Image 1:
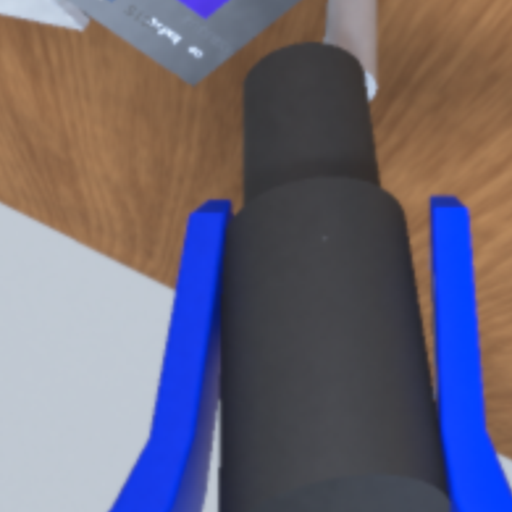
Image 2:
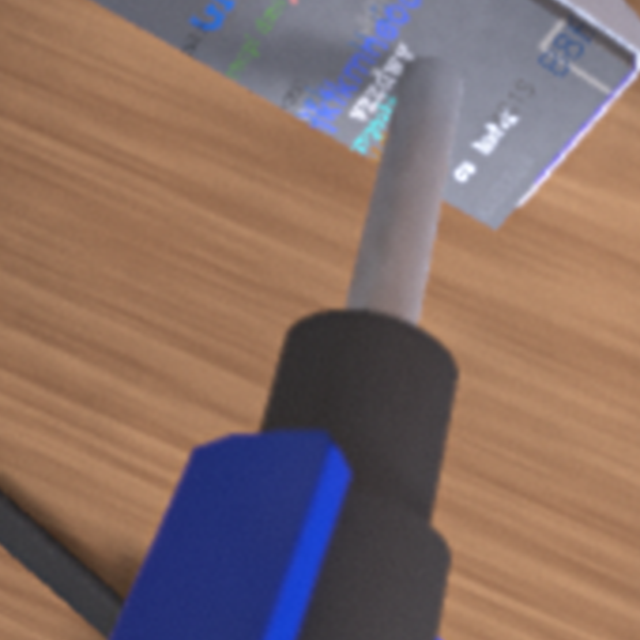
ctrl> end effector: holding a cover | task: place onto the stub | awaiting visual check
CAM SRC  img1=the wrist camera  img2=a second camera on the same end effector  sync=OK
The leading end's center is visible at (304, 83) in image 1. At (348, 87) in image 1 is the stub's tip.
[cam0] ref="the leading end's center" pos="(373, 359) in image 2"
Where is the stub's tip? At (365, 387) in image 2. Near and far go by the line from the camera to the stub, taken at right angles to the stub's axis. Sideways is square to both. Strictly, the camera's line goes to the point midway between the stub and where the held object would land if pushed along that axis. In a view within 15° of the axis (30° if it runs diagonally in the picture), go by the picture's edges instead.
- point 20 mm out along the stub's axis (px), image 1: (340, 274)
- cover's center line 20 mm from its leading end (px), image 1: (318, 283)
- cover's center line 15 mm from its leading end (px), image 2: (333, 532)
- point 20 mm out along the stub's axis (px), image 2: (320, 596)
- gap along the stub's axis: 1.6 mm
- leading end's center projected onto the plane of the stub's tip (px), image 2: (376, 344)
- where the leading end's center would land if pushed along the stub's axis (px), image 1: (305, 71)
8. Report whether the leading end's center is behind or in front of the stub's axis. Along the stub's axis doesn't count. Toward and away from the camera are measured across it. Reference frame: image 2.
in front
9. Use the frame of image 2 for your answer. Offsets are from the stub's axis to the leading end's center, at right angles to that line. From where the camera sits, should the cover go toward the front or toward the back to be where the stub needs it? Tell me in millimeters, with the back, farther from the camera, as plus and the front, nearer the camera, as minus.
+4.9 mm
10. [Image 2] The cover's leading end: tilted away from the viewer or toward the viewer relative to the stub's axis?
toward
